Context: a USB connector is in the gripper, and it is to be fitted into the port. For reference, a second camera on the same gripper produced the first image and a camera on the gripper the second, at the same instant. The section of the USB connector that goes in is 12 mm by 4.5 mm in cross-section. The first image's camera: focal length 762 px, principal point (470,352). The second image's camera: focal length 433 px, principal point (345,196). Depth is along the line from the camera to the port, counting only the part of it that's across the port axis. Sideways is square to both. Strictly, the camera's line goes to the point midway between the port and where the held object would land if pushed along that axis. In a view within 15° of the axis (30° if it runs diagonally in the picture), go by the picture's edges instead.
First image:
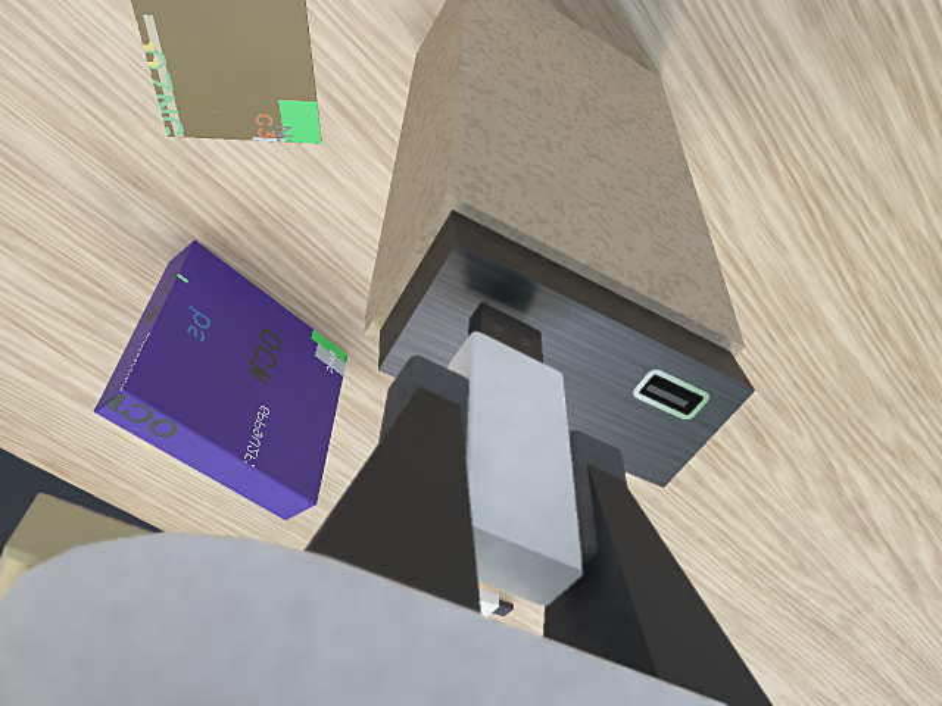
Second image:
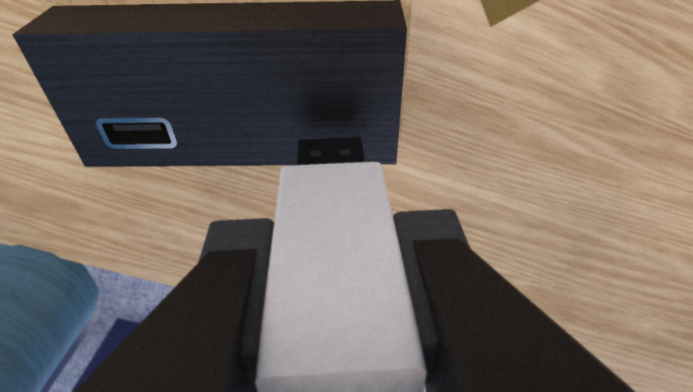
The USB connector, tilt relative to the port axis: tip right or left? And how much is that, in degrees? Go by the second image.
Left, 1 deg
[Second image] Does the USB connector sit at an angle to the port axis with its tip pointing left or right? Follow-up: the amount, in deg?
Left, 1 deg
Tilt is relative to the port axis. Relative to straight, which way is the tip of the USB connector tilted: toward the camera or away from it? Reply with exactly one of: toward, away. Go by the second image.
away
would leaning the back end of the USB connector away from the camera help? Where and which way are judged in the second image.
yes
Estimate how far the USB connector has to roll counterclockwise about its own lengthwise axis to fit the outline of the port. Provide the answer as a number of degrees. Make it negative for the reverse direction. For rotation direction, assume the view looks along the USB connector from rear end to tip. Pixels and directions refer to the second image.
0
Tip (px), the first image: (505,325)
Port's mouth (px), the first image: (671,395)
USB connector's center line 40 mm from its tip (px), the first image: (506,504)
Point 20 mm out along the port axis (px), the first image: (705,465)
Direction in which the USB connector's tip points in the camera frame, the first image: [0.03, -0.61, 0.79]
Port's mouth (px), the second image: (137,133)
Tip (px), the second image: (330,147)
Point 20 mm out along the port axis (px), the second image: (93,202)
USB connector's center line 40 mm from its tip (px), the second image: (338,317)
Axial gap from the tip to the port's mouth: 4.4 mm
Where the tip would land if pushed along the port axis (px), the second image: (331,134)
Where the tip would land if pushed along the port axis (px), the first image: (502,311)
